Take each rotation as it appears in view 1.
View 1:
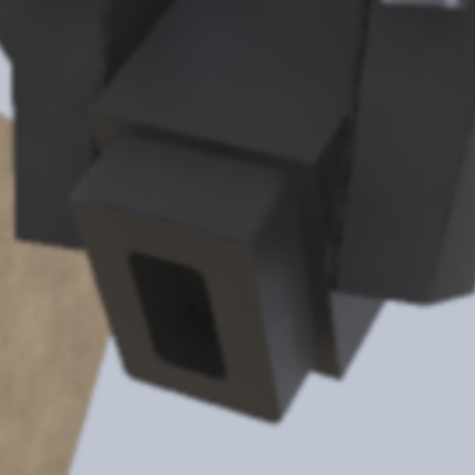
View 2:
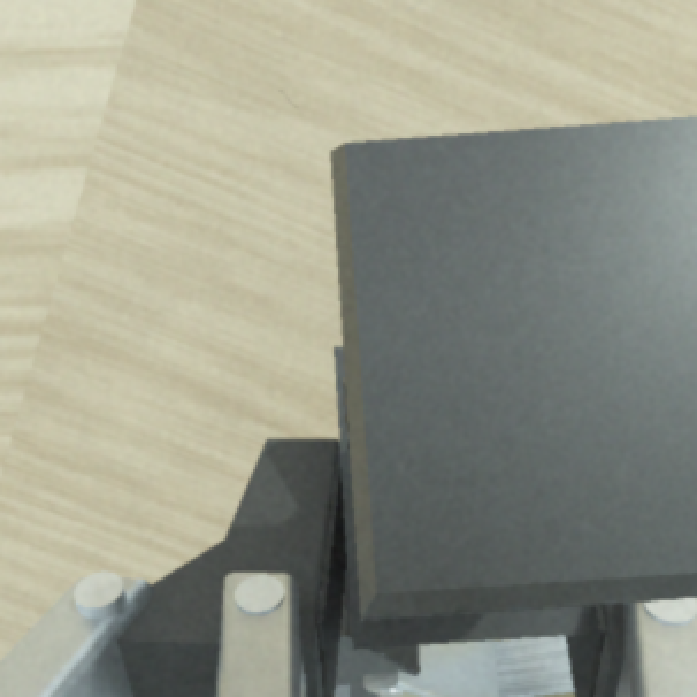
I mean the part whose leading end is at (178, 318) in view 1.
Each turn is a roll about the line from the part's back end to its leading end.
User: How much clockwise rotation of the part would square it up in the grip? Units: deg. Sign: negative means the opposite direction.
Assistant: -5

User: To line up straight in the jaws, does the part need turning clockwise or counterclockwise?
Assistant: Counterclockwise
